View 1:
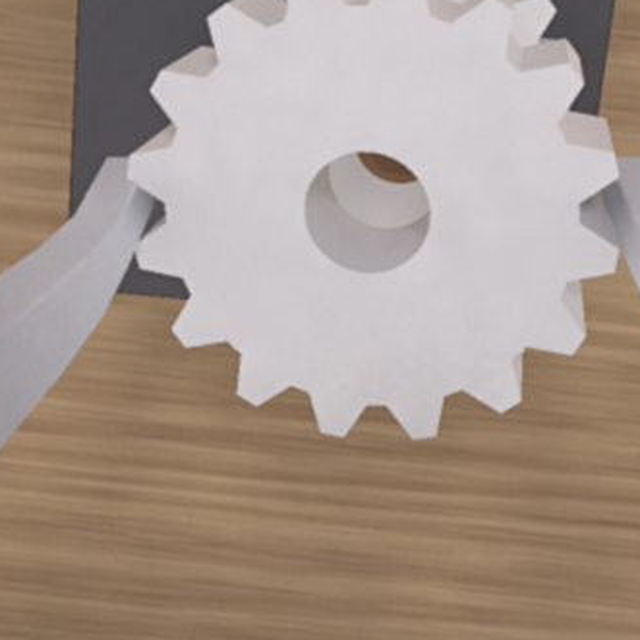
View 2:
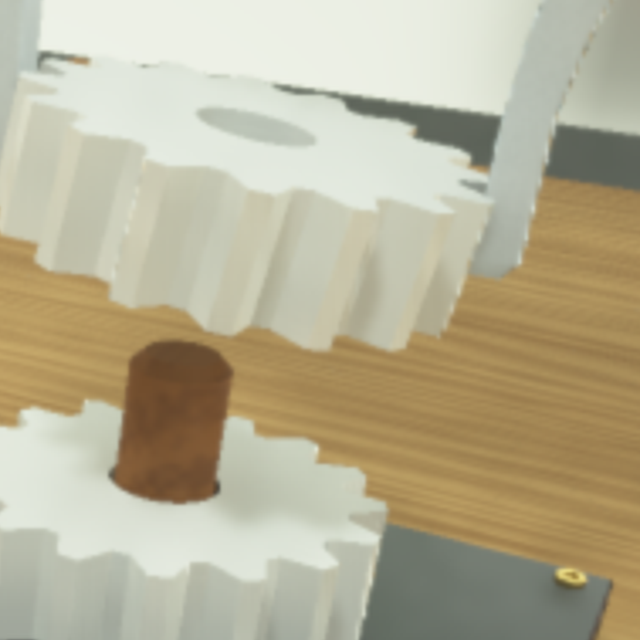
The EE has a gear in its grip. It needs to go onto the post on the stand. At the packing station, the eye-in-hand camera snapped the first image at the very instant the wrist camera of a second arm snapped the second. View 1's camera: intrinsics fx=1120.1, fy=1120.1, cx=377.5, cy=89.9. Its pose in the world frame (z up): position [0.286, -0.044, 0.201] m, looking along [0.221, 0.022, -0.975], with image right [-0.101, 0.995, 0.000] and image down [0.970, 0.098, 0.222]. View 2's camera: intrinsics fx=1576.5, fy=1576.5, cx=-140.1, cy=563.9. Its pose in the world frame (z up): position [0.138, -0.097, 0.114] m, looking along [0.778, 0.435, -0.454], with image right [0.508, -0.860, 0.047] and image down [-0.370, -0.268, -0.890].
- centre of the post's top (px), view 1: (401, 142)
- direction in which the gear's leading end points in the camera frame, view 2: [-0.17, 0.85, 0.50]
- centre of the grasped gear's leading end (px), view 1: (385, 173)
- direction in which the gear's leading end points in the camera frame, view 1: [0.14, -0.21, 0.97]
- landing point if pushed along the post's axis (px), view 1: (384, 145)
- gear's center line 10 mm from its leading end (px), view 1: (374, 197)
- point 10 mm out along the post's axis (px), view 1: (402, 162)
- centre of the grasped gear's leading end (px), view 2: (217, 253)
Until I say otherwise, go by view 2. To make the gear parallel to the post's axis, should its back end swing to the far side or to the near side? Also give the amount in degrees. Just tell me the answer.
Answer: 2 degrees to the far side
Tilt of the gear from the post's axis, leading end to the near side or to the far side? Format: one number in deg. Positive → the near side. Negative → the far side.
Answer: -2
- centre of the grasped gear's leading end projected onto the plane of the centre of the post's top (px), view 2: (202, 354)
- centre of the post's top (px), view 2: (183, 352)
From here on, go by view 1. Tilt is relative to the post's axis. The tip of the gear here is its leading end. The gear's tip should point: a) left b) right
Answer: a
